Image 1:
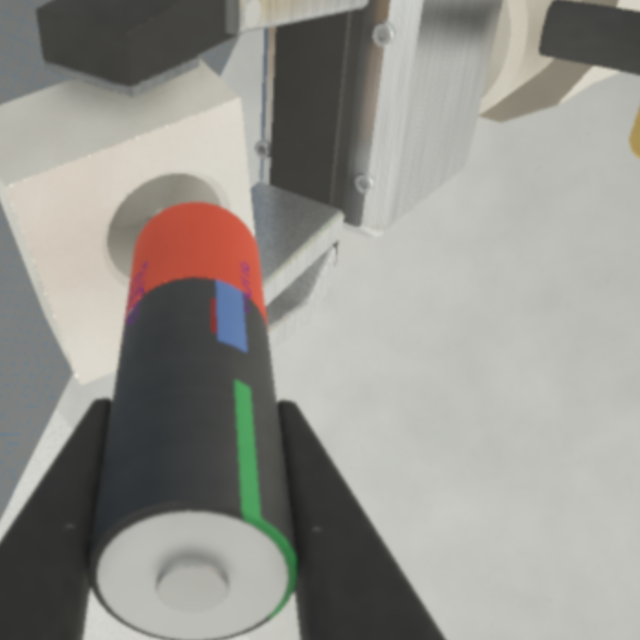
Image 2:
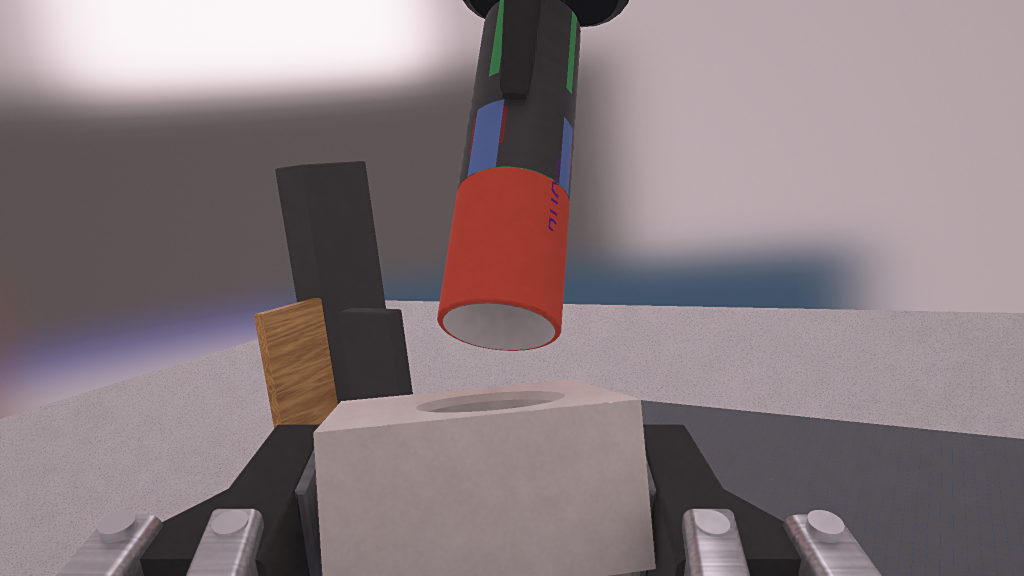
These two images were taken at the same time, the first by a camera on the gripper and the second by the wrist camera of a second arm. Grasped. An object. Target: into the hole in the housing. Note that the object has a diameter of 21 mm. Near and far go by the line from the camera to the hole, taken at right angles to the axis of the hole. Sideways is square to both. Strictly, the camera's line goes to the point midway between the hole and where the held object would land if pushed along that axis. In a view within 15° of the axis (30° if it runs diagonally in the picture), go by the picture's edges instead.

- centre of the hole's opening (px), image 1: (168, 234)
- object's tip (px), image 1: (196, 260)
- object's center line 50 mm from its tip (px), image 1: (193, 452)
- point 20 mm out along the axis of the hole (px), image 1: (216, 299)
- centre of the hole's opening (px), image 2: (490, 400)
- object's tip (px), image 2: (498, 328)
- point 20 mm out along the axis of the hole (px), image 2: (481, 281)
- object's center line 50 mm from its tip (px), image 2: (524, 102)
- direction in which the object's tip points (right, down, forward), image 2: [-0.09, 0.89, -0.45]
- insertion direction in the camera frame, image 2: [0.08, 1.00, -0.05]
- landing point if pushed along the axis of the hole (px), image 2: (504, 399)
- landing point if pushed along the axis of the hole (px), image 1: (168, 223)

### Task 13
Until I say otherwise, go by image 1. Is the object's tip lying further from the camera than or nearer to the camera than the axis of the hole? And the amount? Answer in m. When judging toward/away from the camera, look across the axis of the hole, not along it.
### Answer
nearer, 0.0020 m

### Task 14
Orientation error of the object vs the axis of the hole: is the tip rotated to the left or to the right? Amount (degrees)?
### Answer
right, 16°

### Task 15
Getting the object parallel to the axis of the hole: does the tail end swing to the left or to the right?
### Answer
right

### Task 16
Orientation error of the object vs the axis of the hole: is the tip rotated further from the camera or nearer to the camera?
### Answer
further

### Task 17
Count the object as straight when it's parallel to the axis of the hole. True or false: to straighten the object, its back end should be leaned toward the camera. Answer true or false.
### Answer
false

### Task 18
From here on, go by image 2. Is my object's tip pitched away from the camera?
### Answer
No.
